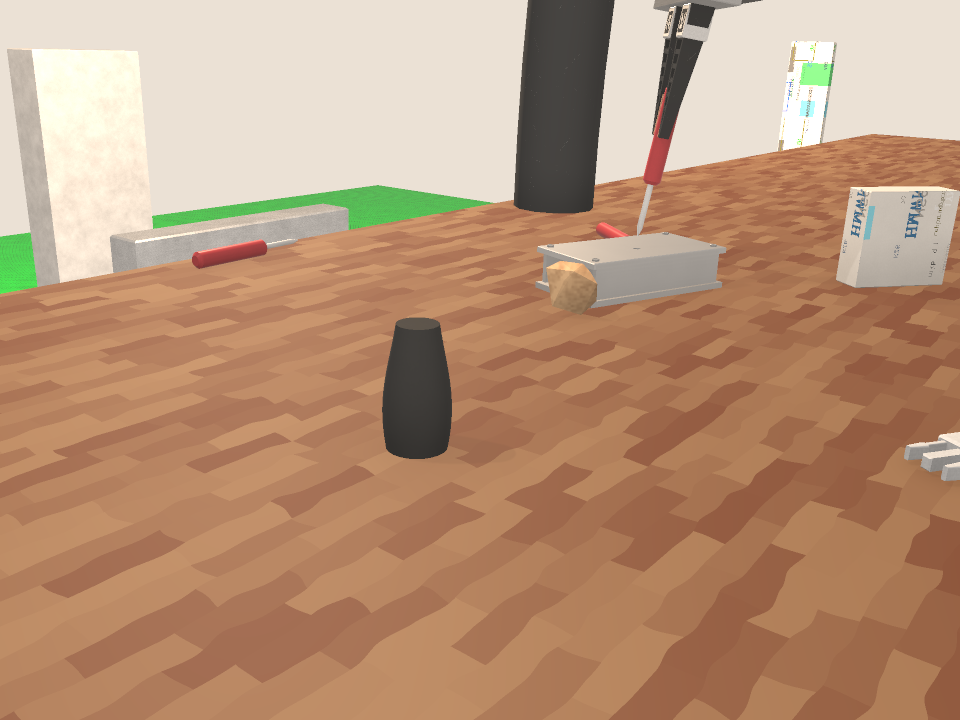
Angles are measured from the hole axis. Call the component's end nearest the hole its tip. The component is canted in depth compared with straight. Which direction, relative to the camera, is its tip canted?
Toward the camera

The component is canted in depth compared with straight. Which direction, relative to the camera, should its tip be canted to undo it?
Away from the camera

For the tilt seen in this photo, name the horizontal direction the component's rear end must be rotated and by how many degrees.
Left, 9°
